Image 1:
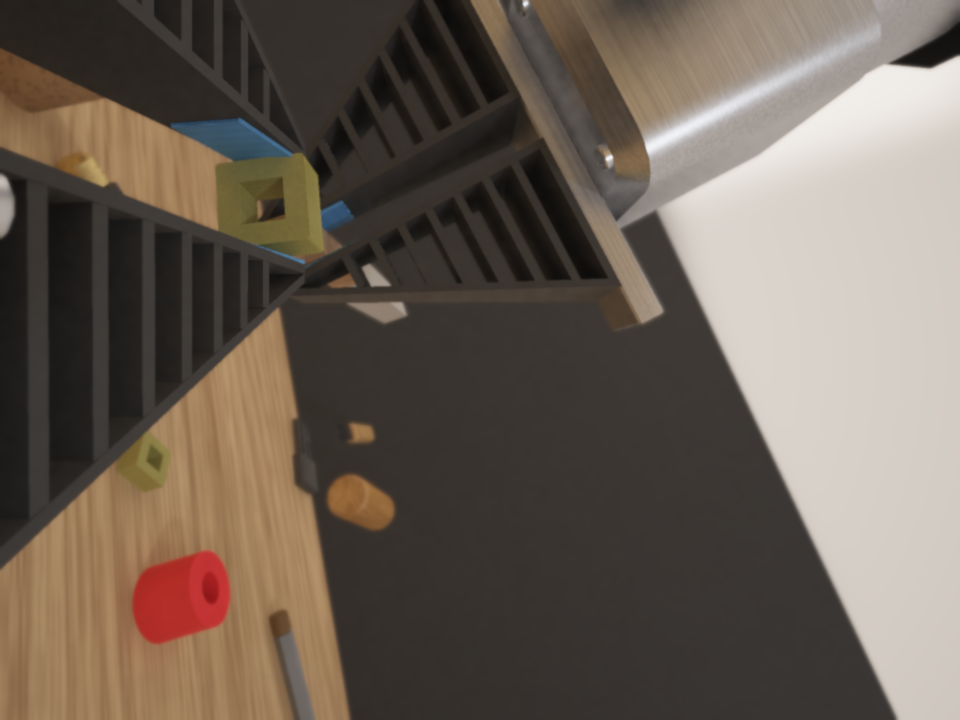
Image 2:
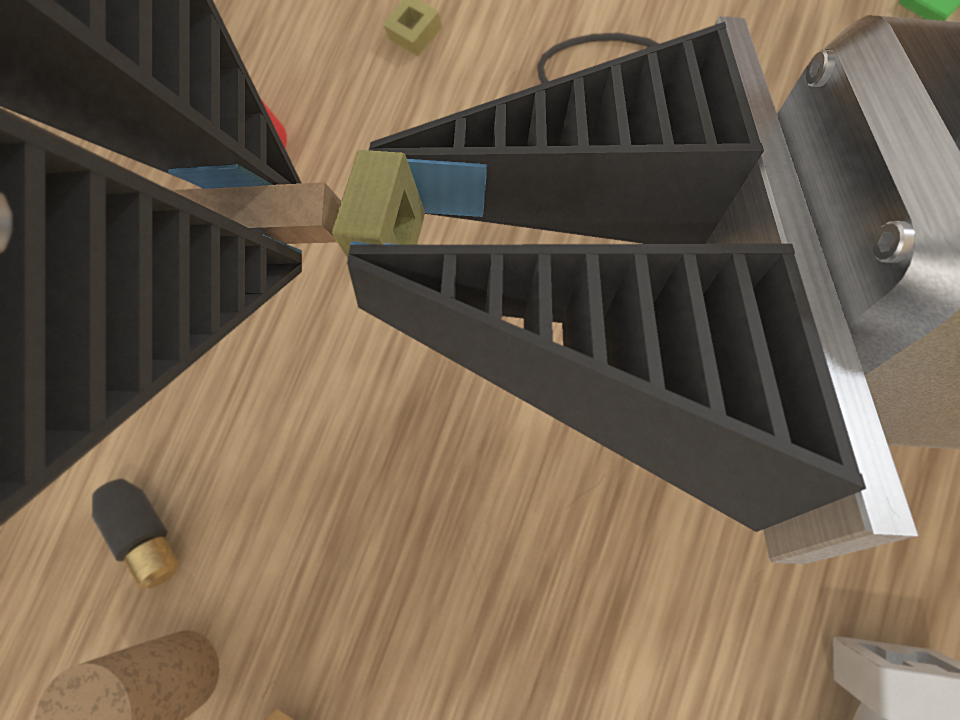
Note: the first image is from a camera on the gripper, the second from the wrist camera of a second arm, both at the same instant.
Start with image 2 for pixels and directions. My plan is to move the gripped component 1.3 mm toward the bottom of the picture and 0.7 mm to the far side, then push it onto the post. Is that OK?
No. That move goes the wrong way. Swing the gripped component's back end 7° toward the top of the picture and 3° to the far side, pivoting on its leading end. Turn it 12° counterclockwise, as seen from its back end. Shift the gripped component 1.3 mm toward the top of the picture and 0.7 mm to the far side. Then push it straight on.
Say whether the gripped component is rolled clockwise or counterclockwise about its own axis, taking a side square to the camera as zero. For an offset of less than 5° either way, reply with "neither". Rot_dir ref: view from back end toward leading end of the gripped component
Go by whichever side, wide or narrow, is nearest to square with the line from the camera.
clockwise
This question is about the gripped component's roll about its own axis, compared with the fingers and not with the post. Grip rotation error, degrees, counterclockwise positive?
+8°
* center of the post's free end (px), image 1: [290, 232]
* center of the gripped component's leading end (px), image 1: [279, 217]
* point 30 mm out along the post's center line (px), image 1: [220, 180]
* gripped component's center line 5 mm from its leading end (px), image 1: [268, 207]
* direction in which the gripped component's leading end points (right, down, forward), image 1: [0.03, 0.14, 0.99]
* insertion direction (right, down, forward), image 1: [-0.01, 0.02, 1.00]
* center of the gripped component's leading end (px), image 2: [360, 220]
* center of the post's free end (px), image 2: [332, 213]
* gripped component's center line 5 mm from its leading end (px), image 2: [388, 222]
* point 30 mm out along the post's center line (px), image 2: [507, 206]
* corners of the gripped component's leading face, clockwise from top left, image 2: [357, 147], [385, 209], [363, 285], [329, 233]
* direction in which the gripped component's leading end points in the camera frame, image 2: [-0.98, -0.13, 0.17]
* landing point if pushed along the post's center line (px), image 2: [331, 221]
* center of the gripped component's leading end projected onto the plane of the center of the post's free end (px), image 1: [288, 225]
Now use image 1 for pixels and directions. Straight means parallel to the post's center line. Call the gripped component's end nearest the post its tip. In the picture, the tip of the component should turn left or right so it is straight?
left
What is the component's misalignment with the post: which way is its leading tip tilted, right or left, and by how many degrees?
Right, 2 degrees
